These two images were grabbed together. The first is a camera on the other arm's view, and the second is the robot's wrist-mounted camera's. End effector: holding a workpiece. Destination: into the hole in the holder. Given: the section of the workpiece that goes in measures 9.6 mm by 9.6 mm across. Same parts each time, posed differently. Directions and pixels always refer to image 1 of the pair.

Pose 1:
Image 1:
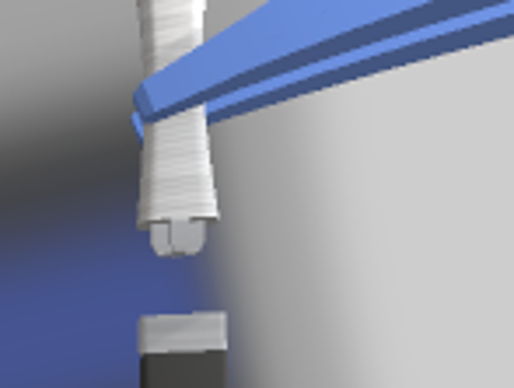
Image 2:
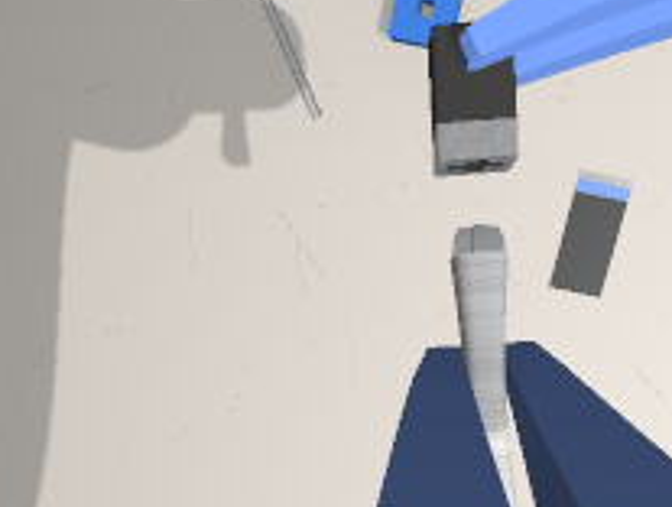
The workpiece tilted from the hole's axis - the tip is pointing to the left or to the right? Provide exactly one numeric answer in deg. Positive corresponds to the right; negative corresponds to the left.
0
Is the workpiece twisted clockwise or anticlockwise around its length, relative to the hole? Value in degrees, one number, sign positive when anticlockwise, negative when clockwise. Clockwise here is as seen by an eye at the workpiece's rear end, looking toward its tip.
0
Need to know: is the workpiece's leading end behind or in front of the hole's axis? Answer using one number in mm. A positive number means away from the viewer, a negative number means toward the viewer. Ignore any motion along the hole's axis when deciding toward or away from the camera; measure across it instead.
0
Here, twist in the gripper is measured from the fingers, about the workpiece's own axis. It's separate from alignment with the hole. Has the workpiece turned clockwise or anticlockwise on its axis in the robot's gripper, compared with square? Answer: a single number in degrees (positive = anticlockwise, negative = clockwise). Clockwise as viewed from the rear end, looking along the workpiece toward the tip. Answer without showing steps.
0
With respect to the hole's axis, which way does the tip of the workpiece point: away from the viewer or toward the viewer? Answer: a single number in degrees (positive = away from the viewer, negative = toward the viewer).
0
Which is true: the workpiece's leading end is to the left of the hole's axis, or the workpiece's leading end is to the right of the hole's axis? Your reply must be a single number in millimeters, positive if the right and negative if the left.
0

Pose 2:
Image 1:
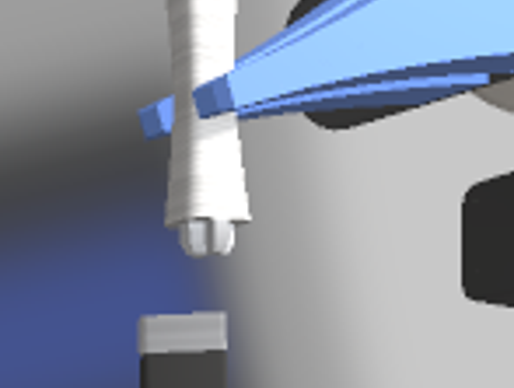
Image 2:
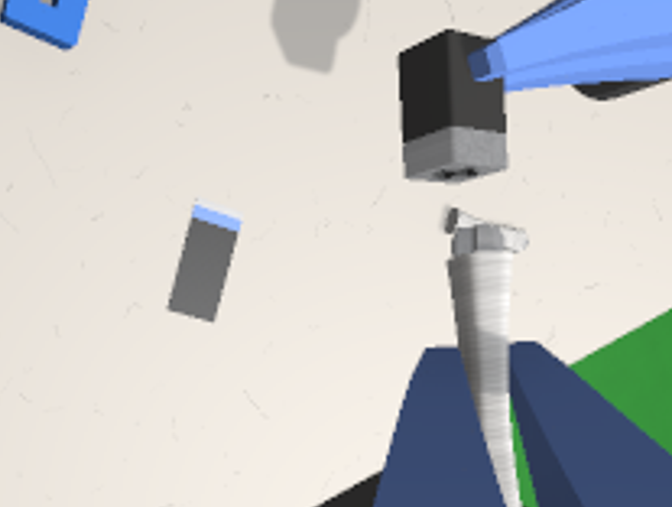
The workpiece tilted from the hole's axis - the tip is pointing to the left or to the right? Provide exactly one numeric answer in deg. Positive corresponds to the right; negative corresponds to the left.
0
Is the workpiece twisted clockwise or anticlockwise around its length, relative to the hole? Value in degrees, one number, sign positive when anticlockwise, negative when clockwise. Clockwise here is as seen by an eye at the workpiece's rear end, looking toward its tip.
+28
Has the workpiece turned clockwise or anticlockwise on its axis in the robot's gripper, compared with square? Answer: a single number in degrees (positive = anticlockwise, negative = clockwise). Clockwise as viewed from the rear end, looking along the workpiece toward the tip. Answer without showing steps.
-12
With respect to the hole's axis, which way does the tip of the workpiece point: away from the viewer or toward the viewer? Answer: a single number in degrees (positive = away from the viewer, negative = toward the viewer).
0
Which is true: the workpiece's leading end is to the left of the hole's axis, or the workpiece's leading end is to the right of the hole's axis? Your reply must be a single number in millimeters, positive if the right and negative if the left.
+5

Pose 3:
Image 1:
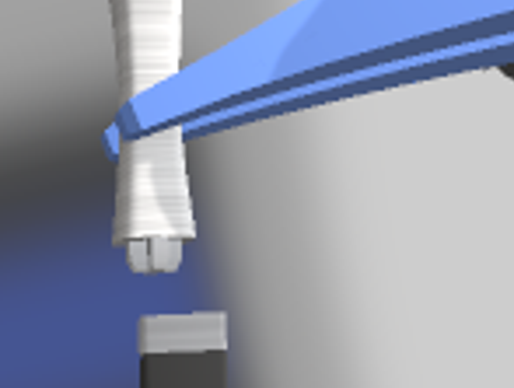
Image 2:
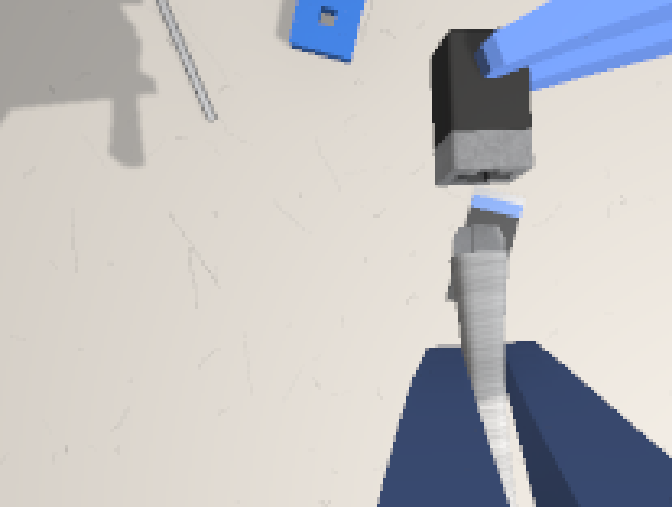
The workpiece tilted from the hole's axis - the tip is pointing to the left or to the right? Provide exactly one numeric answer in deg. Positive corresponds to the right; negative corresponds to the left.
0
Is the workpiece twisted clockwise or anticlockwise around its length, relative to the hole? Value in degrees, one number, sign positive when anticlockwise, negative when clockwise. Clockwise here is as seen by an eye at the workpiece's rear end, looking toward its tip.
+11
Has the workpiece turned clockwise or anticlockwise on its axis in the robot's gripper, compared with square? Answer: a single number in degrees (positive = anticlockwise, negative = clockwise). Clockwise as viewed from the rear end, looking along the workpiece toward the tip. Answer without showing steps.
0
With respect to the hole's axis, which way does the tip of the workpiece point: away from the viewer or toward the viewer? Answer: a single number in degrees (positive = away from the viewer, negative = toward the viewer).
0
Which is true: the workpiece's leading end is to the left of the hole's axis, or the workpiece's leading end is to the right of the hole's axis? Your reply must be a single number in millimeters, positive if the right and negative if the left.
-4

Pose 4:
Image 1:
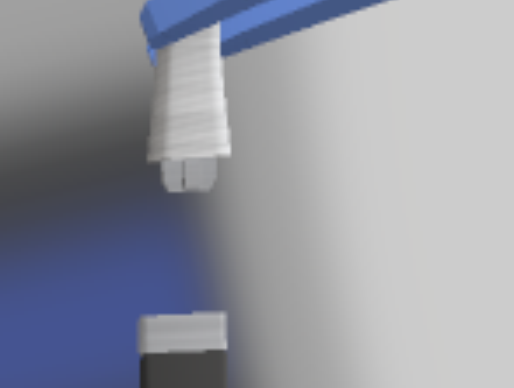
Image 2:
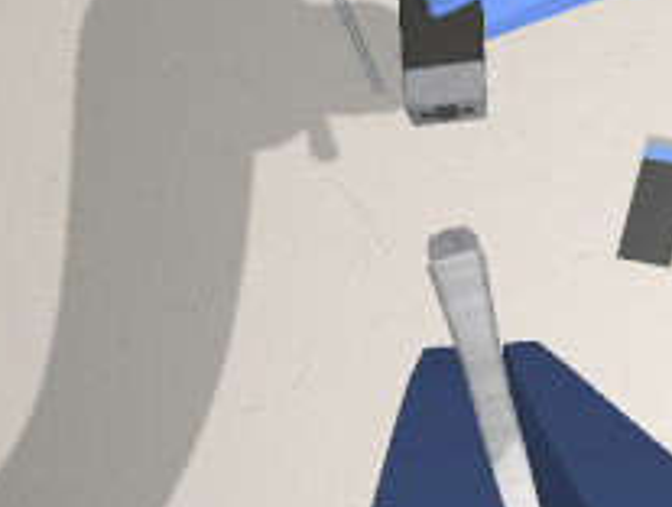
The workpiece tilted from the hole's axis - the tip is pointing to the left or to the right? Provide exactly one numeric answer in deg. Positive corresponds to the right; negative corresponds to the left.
-1
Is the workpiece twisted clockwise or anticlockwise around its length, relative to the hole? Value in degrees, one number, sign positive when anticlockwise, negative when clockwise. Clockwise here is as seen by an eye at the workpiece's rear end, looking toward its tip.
+4
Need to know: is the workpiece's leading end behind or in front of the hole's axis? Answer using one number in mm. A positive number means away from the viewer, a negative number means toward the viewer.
+1
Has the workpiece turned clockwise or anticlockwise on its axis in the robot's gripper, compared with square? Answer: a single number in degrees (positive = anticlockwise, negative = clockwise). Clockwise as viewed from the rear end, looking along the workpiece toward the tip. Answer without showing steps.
+12
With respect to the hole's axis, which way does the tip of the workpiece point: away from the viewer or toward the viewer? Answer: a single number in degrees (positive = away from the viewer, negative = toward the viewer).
+12
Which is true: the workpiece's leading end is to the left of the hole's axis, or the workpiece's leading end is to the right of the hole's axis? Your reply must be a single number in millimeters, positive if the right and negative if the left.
+2

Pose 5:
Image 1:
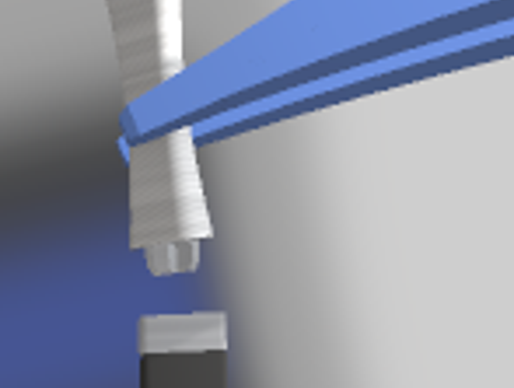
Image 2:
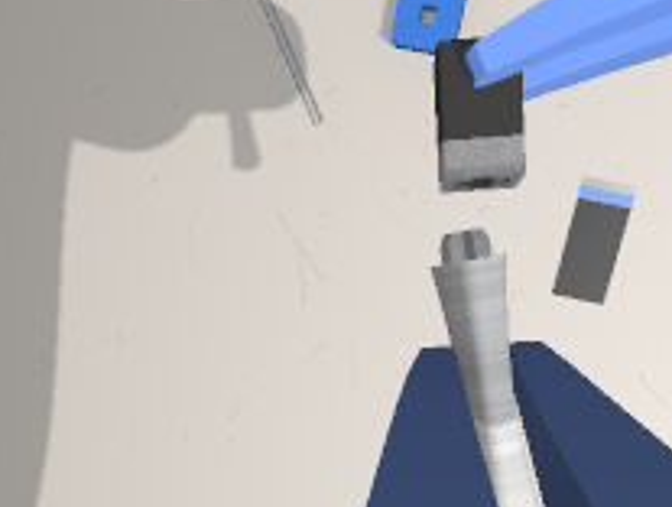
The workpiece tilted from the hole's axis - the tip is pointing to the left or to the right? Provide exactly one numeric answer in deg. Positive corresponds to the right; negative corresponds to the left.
+5
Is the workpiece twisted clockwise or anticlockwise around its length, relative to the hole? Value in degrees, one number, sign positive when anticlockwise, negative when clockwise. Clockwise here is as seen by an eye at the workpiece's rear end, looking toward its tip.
-32
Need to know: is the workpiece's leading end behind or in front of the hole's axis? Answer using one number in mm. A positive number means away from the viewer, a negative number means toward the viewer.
+4
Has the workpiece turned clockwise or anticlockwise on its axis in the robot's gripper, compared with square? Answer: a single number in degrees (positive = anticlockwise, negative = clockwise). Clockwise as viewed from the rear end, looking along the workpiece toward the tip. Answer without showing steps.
-32
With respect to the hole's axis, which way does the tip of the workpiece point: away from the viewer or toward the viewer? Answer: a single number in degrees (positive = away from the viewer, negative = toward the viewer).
+7
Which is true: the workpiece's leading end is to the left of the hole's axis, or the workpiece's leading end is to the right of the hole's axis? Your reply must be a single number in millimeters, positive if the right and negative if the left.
-1
